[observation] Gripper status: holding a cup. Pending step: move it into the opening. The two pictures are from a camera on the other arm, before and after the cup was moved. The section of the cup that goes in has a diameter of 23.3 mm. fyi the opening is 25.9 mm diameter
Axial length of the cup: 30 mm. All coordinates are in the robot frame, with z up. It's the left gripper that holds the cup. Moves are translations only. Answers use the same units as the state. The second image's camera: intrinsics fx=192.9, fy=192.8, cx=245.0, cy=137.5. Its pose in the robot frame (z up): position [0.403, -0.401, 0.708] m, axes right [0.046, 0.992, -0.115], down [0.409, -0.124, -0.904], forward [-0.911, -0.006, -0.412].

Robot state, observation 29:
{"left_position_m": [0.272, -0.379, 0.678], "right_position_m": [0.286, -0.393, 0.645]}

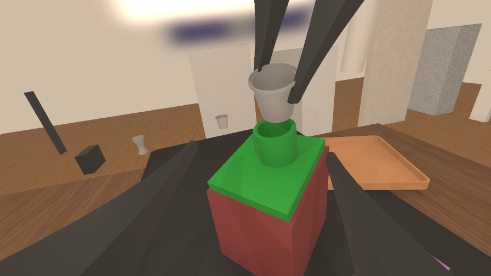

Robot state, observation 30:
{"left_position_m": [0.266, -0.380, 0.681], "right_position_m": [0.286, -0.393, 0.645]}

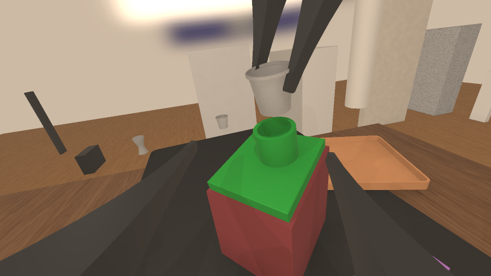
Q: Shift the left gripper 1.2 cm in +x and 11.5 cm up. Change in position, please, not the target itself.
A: [0.012, 0.000, 0.115]
